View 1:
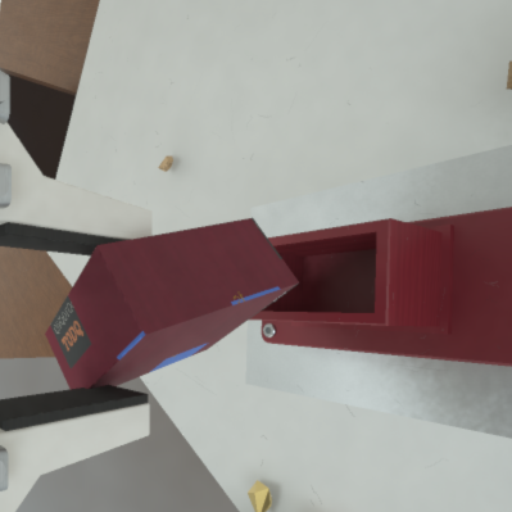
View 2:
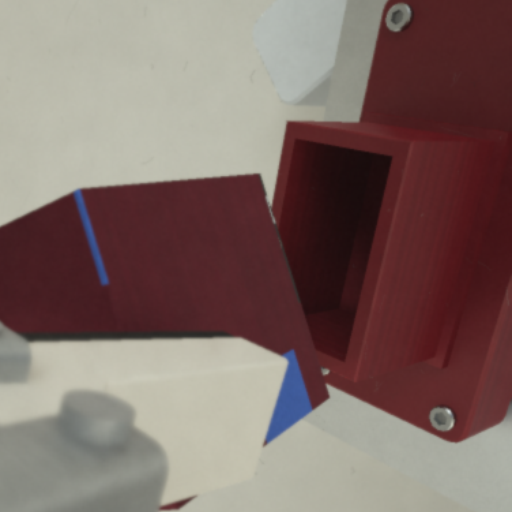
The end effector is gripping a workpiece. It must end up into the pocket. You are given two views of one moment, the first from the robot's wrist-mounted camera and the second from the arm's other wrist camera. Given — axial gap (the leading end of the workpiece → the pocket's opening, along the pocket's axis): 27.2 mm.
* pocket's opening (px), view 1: [305, 276]
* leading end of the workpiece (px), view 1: [228, 290]
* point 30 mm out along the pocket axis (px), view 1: [236, 268]
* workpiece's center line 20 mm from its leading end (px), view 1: [176, 305]
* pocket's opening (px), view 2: [319, 249]
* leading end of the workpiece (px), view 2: [242, 299]
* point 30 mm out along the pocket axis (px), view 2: [213, 264]
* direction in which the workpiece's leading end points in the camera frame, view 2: [0.63, -0.19, 0.76]
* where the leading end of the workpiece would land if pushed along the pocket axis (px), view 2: [337, 282]
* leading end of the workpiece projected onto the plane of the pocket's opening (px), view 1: [289, 294]
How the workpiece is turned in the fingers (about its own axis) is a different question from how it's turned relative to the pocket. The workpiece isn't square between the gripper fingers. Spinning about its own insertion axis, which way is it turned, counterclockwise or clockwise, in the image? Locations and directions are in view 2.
counterclockwise
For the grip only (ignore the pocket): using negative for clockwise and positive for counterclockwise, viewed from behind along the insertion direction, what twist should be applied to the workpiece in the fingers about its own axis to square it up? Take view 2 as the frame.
-31°
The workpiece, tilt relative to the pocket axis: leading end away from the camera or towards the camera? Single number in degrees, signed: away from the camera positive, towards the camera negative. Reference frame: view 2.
14
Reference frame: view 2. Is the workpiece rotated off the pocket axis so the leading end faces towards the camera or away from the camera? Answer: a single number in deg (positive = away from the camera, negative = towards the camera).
14
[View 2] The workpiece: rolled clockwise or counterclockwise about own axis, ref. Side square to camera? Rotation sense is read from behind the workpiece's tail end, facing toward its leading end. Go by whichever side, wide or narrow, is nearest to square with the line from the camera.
clockwise
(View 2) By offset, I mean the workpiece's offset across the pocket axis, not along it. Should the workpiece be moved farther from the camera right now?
Yes
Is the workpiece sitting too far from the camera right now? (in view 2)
No
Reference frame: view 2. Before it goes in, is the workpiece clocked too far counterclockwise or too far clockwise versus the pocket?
counterclockwise
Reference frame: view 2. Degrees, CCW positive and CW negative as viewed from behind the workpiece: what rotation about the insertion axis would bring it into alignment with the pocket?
-30°
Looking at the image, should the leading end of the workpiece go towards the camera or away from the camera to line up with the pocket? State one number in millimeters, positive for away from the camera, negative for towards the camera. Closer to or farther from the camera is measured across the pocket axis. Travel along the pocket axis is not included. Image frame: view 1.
-4.4
